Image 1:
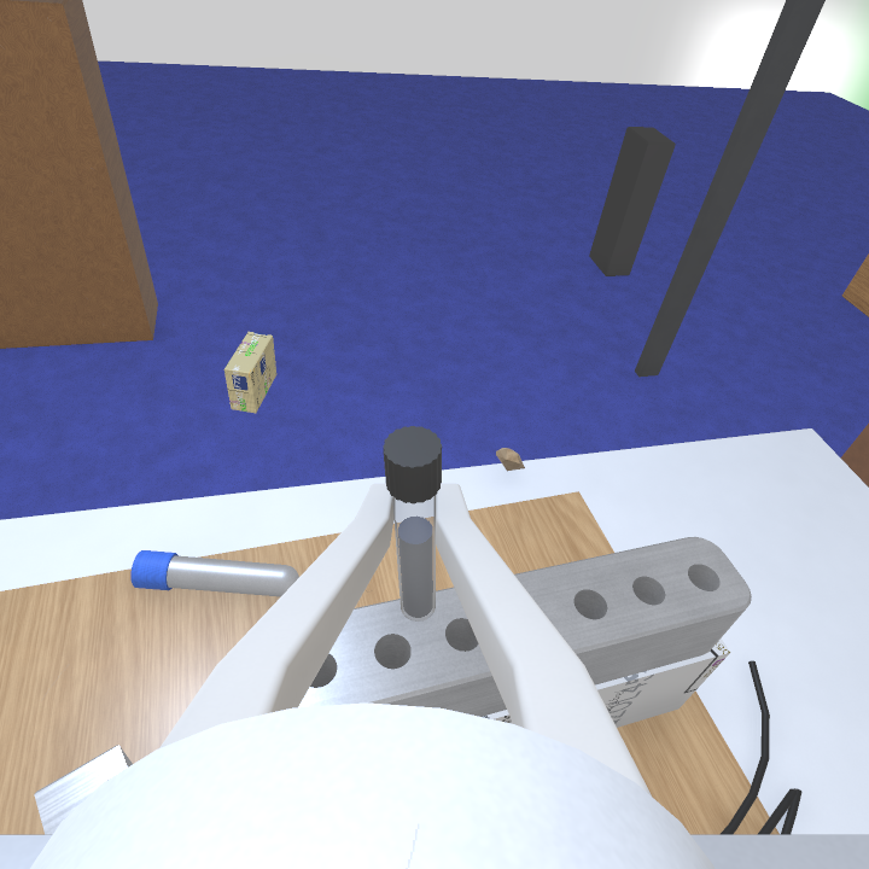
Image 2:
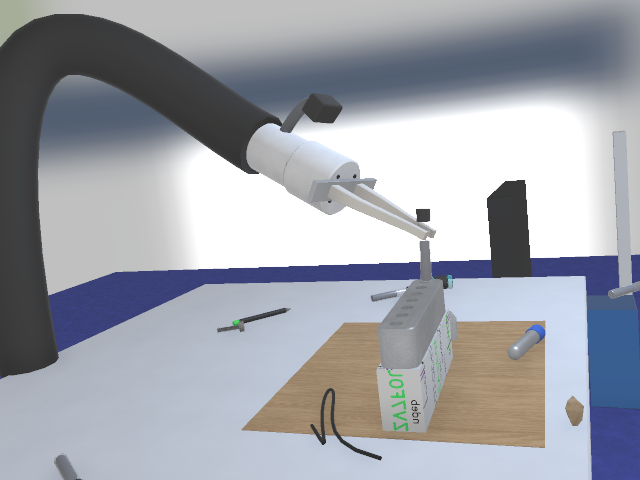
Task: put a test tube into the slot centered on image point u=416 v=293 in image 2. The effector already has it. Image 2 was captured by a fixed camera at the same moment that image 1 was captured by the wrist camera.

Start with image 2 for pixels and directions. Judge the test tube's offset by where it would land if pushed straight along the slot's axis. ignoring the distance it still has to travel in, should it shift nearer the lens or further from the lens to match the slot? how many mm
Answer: nearer the lens, 13 mm
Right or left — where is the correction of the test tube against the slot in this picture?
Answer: Left
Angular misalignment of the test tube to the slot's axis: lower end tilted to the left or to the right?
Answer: left
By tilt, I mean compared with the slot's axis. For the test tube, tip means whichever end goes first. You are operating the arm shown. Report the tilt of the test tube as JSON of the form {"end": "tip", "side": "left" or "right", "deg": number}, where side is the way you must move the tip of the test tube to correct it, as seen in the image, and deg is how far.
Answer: {"end": "tip", "side": "right", "deg": 3}
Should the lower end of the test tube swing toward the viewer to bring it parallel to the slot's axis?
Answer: no
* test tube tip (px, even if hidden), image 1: (418, 607)
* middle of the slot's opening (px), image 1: (463, 634)
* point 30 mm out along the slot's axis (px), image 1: (475, 587)
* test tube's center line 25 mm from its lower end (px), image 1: (416, 564)
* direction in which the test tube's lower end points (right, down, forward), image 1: [0.00, 0.72, 0.69]
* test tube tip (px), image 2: (426, 281)
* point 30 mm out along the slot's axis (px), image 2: (414, 265)
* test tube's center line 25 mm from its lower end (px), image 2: (425, 257)
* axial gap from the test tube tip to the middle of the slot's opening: 10 mm
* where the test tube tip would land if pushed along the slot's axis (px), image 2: (427, 289)
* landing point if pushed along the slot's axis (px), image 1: (416, 621)
